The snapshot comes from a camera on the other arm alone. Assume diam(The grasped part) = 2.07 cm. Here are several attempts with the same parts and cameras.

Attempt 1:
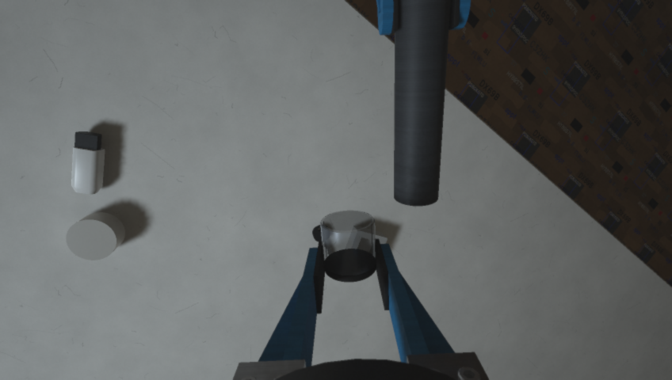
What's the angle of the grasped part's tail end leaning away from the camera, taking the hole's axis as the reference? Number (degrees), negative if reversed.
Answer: -4
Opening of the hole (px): [347, 220]

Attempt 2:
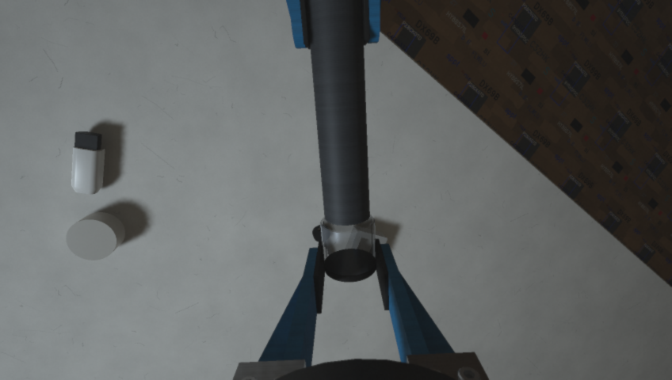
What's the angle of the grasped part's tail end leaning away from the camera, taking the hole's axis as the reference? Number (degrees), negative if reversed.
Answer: 0
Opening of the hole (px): [347, 220]

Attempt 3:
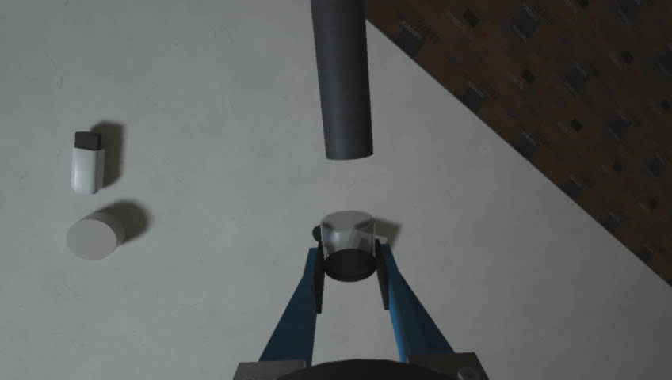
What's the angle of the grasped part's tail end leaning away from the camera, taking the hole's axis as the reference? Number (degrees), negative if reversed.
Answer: 2
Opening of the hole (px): [347, 220]

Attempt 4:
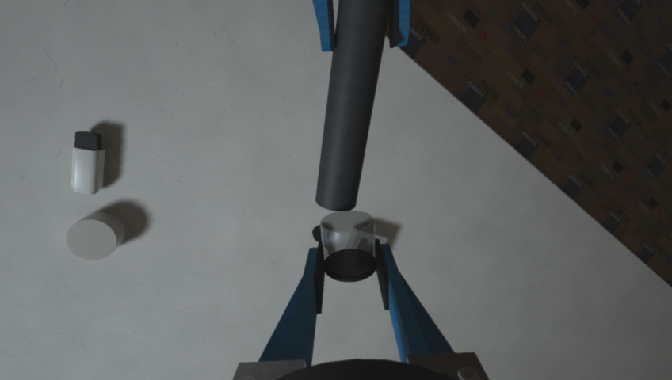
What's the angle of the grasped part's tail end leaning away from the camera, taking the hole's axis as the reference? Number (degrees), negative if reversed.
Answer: -5
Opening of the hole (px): [347, 220]
